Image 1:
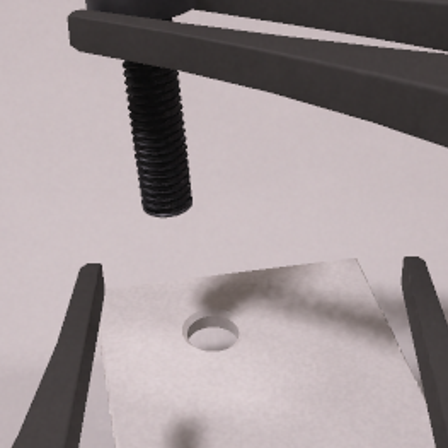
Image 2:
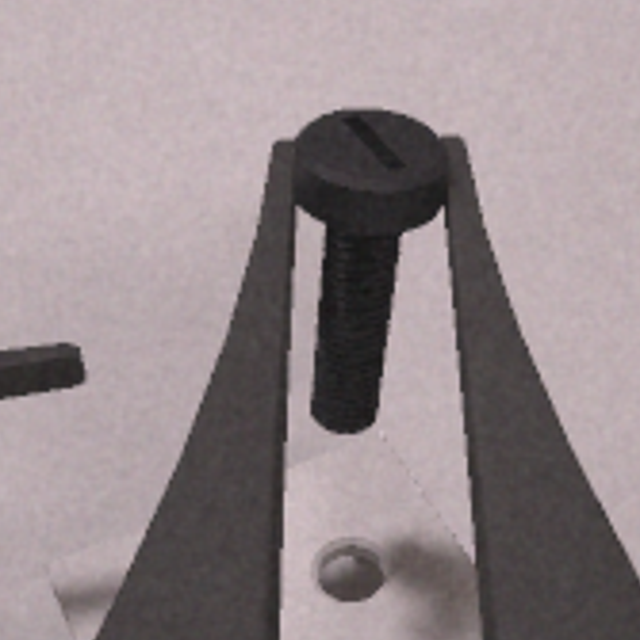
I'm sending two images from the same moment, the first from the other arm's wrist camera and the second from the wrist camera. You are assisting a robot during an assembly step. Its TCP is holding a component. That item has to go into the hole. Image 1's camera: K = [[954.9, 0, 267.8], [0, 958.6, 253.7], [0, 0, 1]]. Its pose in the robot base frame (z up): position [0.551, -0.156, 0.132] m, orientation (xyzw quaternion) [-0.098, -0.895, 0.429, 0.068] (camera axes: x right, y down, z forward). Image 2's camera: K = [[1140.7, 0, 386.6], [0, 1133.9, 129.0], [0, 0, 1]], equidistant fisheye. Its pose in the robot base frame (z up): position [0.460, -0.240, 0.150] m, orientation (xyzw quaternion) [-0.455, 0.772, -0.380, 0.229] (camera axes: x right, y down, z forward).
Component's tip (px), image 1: [167, 206]
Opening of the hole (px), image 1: [213, 329]
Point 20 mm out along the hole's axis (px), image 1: [213, 234]
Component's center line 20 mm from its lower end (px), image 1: [152, 82]
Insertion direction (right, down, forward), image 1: [-0.04, 0.78, 0.62]
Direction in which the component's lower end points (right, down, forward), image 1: [0.06, 0.86, 0.51]
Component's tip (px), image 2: [343, 412]
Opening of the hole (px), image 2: [351, 570]
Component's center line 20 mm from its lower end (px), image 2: [358, 277]
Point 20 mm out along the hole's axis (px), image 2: [345, 482]
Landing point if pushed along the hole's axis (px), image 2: [350, 523]
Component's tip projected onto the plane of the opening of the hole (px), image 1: [171, 321]
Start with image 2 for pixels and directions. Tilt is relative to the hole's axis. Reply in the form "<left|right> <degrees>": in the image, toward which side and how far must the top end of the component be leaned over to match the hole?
left 6.6
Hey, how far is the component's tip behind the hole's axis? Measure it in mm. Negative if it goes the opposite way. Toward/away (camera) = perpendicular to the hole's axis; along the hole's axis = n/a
7
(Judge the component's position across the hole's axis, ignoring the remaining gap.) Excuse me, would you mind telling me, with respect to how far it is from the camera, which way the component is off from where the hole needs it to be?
Too far from the camera
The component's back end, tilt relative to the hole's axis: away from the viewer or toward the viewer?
Away
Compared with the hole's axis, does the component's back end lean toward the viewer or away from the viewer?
Away
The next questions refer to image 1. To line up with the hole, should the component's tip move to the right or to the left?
Right
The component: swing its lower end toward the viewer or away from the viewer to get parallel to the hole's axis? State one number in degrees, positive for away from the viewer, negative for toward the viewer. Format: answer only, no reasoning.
8.2
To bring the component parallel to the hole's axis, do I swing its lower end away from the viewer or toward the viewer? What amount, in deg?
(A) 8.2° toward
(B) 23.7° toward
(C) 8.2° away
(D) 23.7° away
C
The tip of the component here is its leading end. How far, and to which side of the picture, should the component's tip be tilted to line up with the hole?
4.8° to the left
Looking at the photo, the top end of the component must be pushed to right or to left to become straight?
right
